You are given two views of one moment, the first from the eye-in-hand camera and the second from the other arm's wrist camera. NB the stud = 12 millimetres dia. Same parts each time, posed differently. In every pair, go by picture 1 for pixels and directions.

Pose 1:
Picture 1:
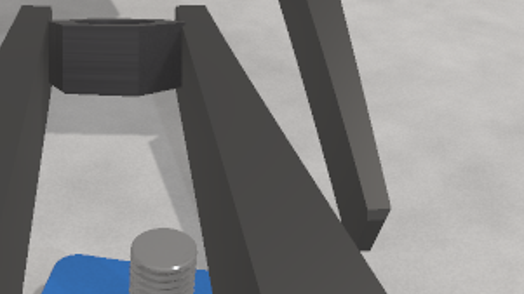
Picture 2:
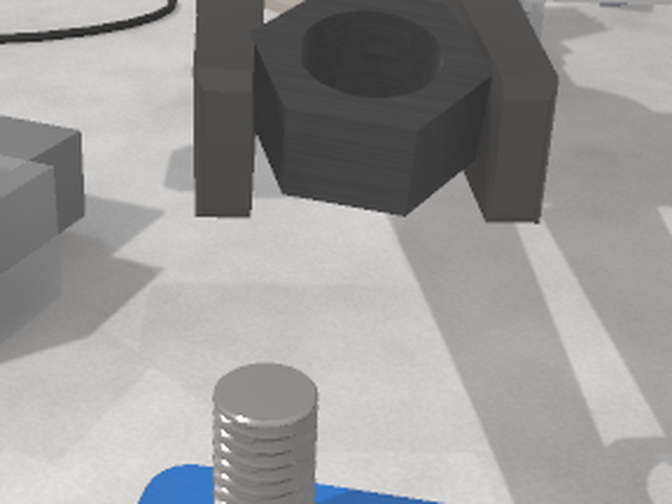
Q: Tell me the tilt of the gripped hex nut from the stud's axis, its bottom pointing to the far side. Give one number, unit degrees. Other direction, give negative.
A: -19.4
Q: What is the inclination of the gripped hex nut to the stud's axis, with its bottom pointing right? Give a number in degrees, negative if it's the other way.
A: 1.2
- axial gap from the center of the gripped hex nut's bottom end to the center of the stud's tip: 31.2 mm

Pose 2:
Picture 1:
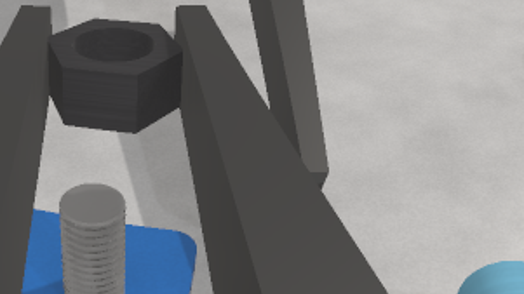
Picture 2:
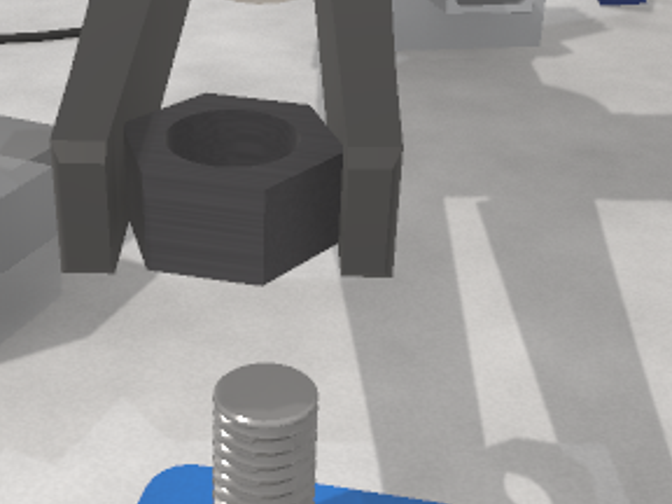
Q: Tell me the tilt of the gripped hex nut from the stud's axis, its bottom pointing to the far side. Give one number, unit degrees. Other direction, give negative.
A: -3.9
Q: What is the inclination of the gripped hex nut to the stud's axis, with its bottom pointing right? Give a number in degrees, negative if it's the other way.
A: -0.1
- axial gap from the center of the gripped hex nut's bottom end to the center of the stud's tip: 20.7 mm
